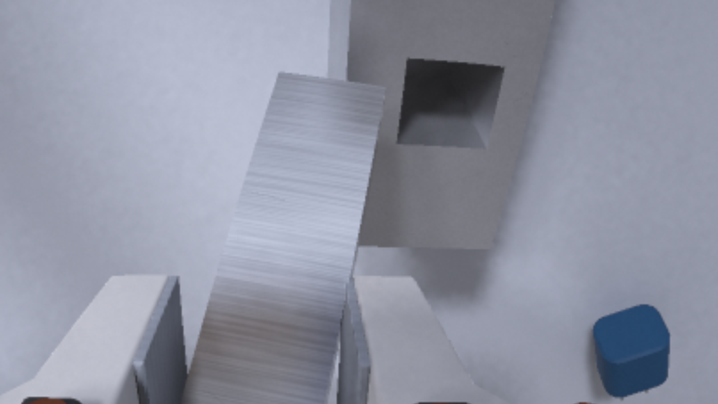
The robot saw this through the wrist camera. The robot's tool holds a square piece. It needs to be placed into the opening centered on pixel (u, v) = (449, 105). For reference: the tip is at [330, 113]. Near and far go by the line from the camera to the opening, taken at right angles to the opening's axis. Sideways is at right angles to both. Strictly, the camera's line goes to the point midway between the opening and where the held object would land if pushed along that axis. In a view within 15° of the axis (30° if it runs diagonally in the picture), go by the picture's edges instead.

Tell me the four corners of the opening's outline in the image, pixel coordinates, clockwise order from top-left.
[406, 58], [505, 66], [486, 149], [396, 144]
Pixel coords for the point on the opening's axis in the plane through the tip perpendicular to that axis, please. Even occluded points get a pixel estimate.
[458, 123]
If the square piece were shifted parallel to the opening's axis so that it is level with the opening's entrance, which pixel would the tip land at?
[328, 95]
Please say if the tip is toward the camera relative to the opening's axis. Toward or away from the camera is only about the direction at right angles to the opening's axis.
yes
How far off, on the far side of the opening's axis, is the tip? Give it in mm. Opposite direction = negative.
-10.3
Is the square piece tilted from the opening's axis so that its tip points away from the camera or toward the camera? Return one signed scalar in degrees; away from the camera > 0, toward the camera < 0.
-15
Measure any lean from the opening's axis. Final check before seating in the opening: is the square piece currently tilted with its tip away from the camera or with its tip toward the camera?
It is tilted with its tip 15° toward the camera.
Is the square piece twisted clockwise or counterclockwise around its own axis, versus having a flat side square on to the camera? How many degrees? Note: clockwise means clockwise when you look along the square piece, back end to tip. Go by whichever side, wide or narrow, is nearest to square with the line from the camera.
counterclockwise, 7 deg
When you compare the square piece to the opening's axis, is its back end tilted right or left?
left
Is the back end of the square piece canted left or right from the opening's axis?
left
